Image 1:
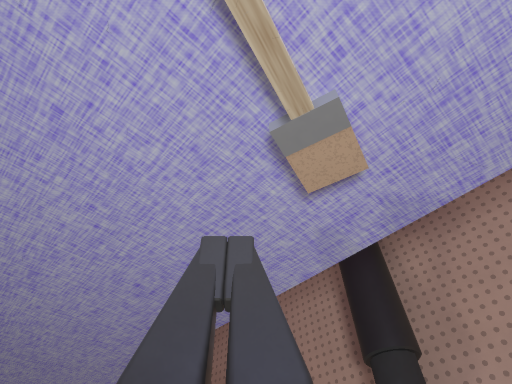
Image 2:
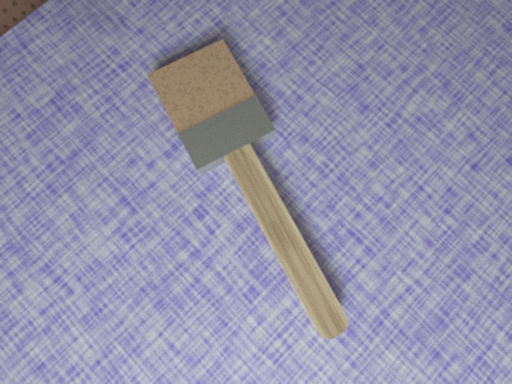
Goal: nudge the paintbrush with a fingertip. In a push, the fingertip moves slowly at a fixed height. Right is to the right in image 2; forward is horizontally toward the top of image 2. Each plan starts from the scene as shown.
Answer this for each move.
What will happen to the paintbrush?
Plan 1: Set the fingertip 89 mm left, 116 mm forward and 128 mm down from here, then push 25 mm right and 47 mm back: It slides along with almost no turn.
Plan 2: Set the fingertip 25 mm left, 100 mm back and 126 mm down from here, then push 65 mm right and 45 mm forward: It slides, and turns counterclockwise by about 25° (seen from above).
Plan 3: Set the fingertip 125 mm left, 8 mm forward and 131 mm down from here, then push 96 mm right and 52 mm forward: It slides, and turns clockwise by about 35° (seen from above).
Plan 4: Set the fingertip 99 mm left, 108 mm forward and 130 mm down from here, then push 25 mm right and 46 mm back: It slides along with almost no turn.
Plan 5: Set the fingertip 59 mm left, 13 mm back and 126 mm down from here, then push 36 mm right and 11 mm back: It slides, and turns counterclockwise by about 15° (seen from above).
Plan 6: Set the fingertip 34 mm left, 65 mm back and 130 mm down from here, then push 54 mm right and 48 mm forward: It slides, and turns counterclockwise by about 35° (seen from above).
